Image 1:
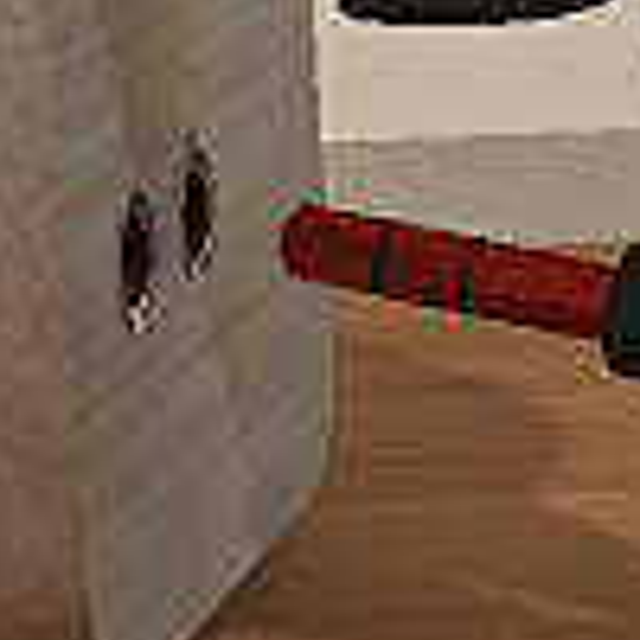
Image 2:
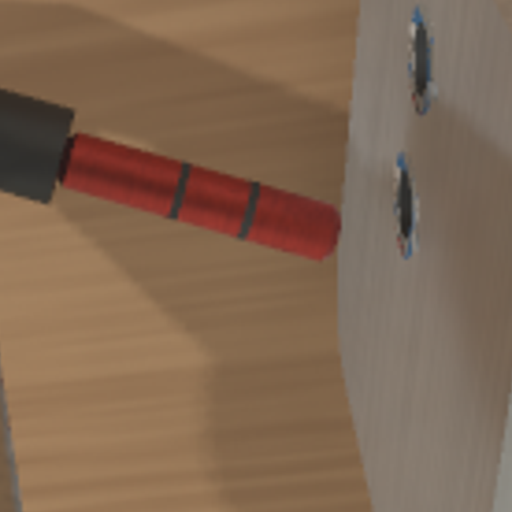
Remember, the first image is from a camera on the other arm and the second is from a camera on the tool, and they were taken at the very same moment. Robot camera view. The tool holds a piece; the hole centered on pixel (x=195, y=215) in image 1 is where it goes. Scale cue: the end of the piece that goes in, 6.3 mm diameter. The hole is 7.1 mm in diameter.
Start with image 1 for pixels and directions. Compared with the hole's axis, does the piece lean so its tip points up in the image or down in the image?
up
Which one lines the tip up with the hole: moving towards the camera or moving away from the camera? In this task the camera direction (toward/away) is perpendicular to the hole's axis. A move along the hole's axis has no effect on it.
towards
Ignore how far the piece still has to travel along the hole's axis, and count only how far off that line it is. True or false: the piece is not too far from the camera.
False
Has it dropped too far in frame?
Yes
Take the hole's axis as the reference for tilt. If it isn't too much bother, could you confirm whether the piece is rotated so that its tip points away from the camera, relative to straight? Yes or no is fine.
Yes
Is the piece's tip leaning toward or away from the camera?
It's leaning away from the camera.
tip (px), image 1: [290, 238]
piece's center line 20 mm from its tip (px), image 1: [513, 284]
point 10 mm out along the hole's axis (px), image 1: [316, 213]
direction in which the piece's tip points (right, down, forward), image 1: [-0.92, -0.17, 0.37]
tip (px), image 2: [335, 235]
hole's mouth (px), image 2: [405, 203]
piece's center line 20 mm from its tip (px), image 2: [151, 183]
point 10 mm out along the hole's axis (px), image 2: [304, 202]
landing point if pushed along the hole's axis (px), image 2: [393, 236]
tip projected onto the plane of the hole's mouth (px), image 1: [220, 239]
